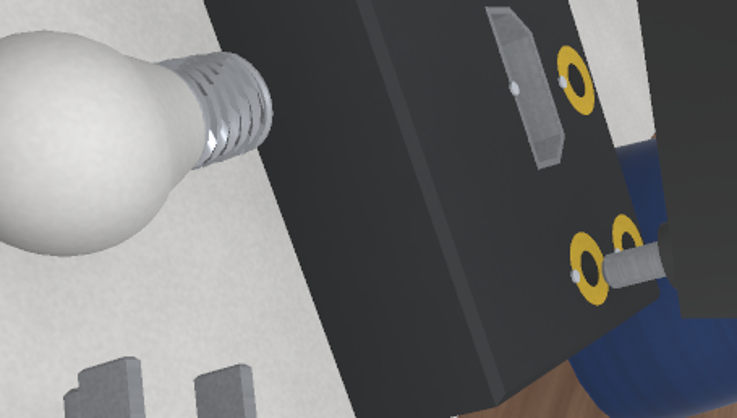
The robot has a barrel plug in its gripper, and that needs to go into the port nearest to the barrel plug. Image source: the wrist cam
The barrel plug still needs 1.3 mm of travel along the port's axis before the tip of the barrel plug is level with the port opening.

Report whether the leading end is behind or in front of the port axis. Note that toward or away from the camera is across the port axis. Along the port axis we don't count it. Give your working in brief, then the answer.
Leading end at (606, 272), port at (589, 268)
Gap along the axis ≈ 1.3 mm
Pushed straight in, it lands at (599, 274)
Its miss has a component of 8.1 px away from the viewer
Scale that way ≈ 2.83 px/mm
Offset = 8.1 / 2.83 = 2.9 mm
=> Behind
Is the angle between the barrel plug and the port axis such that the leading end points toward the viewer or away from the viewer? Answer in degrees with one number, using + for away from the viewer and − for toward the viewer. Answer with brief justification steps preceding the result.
Leading end at (606, 272)
10 mm back along its center line: (665, 257)
If it were straight, that would be at (663, 257)
The difference has a component of 1.5 px away from the viewer
At about 2.51 px/mm, that's 1.5 / 2.51 = 0.6 mm
Its rear end leans asin(0.6 / 10) = 3° that way, so its leading end points toward the viewer
=> -3
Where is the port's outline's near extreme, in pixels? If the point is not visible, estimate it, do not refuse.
(581, 270)
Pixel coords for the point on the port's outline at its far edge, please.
(597, 266)
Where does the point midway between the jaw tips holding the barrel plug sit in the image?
(736, 253)
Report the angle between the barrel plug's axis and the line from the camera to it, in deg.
68
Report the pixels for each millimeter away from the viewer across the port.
2.9
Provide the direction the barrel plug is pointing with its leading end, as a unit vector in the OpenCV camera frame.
[-0.90, 0.20, 0.39]
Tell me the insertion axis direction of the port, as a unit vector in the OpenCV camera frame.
[-0.87, 0.21, 0.45]
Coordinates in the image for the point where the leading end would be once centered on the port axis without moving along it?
(596, 266)
